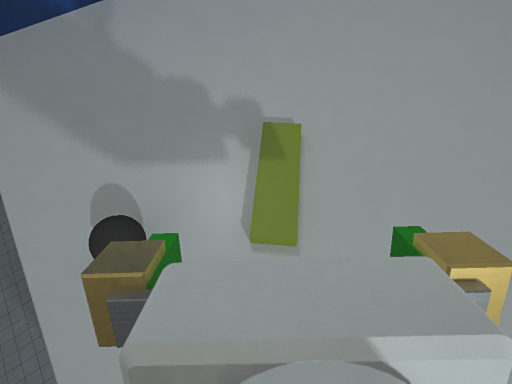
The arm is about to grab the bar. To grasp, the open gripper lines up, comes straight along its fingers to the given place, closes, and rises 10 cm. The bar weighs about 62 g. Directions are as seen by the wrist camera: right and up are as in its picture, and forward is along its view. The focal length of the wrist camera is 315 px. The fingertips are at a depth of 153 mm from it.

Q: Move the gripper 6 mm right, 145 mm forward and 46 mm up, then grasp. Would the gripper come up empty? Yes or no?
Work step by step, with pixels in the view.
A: Open fingertips: (224, 173) and (330, 170)
Their height above the table: 11 mm
Way in: clear.
The fingers overlap it by 16 mm from their tips.
Width at the pads: 41 mm
Once gripped, the pads press on it about 10° from head-on.
Weight: about 62 g
Center of mass: (278, 178)
The pads can hold that.
Answer: No
